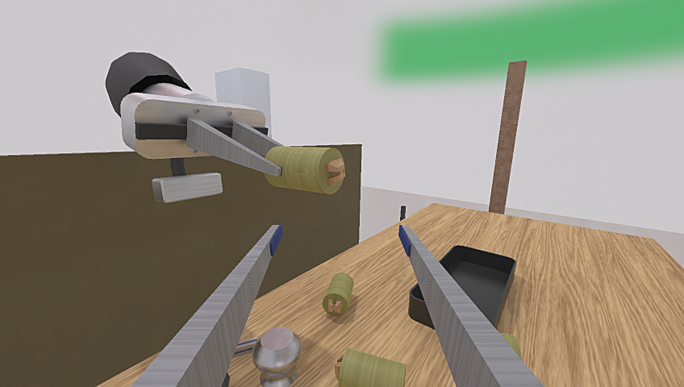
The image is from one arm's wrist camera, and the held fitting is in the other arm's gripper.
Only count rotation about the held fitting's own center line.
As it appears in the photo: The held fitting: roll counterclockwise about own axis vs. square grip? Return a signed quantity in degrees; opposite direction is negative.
+11.6
